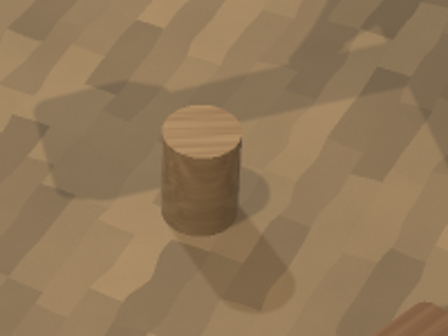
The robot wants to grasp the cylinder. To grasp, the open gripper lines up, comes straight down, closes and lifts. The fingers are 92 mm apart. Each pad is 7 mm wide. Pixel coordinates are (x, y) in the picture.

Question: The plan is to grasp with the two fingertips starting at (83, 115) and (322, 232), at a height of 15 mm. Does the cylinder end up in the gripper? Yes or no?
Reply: Yes
